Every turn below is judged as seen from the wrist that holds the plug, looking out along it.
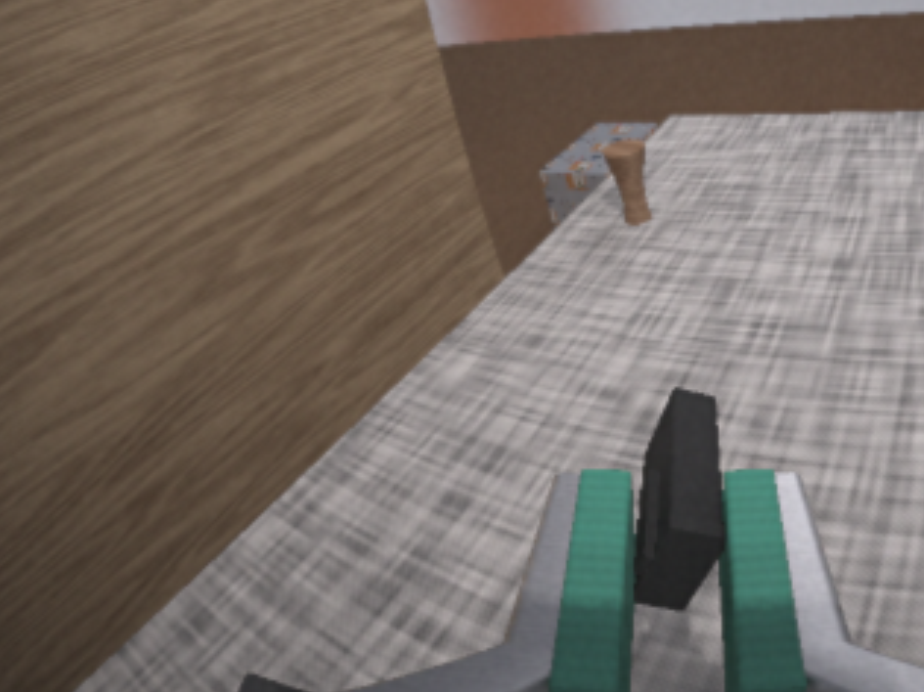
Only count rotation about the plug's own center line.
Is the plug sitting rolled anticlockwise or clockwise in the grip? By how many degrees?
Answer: clockwise, 18.2°
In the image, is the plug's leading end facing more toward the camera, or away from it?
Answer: away
